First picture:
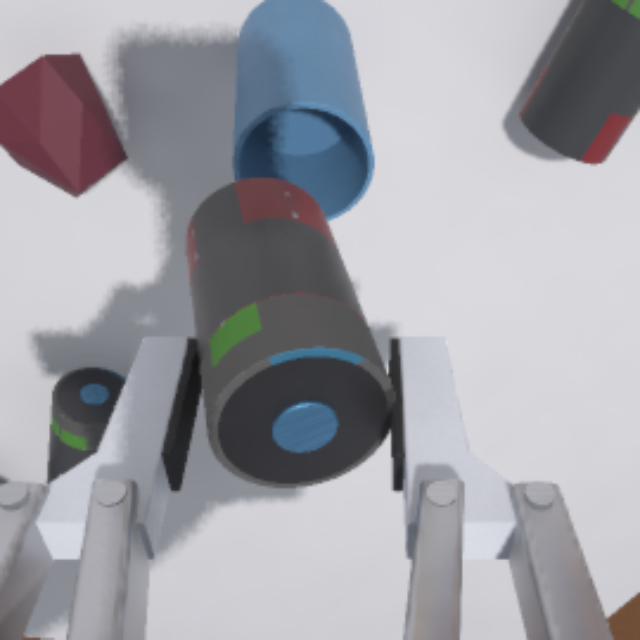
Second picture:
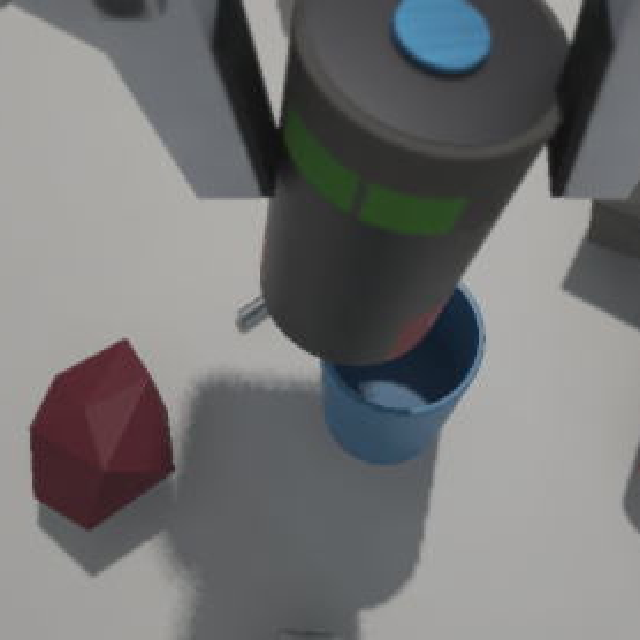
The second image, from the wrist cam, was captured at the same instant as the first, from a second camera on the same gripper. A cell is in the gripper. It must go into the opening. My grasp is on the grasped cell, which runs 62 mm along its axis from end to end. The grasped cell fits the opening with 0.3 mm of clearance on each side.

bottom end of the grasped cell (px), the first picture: [258, 242]
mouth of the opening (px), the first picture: [304, 167]
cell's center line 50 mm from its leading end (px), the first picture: [294, 382]
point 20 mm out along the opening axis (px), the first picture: [307, 213]
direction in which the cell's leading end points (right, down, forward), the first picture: [-0.23, -0.61, 0.76]
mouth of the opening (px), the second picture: [403, 333]
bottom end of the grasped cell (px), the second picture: [352, 281]
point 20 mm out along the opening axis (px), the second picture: [411, 301]
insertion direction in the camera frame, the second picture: [-0.09, 0.36, 0.93]
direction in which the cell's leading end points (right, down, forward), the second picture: [-0.23, 0.43, 0.87]
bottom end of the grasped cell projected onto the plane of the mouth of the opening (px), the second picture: [349, 332]
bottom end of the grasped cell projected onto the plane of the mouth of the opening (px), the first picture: [258, 170]
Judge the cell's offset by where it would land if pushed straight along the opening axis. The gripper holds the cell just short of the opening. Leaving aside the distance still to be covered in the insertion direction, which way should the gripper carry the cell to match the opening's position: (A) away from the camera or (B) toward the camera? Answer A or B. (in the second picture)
A
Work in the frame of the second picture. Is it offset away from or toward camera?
Toward
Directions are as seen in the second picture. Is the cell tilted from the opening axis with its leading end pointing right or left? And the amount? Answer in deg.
left, 7°
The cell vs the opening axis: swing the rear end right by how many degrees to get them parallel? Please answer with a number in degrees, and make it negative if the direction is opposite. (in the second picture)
-7
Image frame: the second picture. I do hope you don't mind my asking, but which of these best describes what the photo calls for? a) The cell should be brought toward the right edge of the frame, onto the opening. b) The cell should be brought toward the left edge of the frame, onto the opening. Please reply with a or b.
a
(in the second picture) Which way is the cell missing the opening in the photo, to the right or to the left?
It's missing it to the left.
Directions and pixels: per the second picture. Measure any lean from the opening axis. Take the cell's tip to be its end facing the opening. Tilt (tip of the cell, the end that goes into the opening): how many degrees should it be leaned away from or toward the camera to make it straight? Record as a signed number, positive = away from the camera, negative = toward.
7°
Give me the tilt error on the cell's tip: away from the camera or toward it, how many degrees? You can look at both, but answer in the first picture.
Away from the camera, 6°
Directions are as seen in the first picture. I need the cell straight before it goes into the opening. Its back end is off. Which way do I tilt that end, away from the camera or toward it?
Away from the camera.
